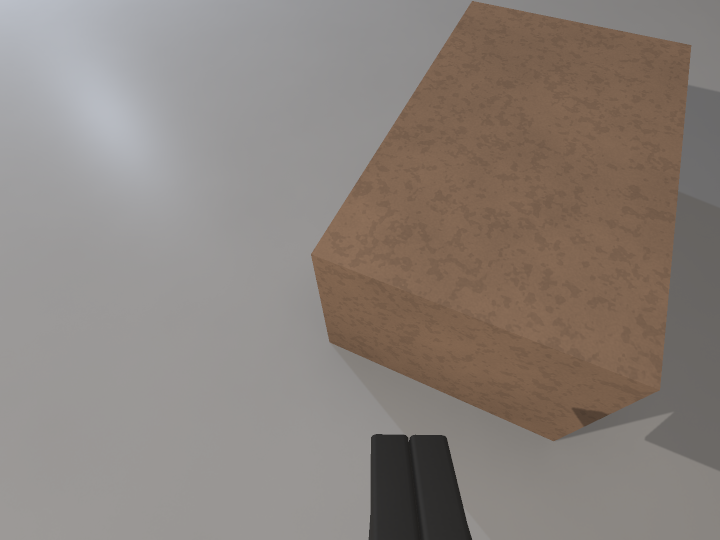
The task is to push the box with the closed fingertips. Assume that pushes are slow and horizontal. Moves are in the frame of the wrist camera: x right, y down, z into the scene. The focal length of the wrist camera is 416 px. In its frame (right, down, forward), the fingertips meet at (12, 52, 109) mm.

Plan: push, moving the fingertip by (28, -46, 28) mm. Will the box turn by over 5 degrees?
No.

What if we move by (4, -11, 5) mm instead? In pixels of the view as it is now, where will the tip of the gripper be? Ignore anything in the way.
(421, 418)

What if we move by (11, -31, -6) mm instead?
(455, 353)

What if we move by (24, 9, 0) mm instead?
(500, 499)

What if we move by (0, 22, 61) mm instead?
(390, 448)

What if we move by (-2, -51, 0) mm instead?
(398, 273)
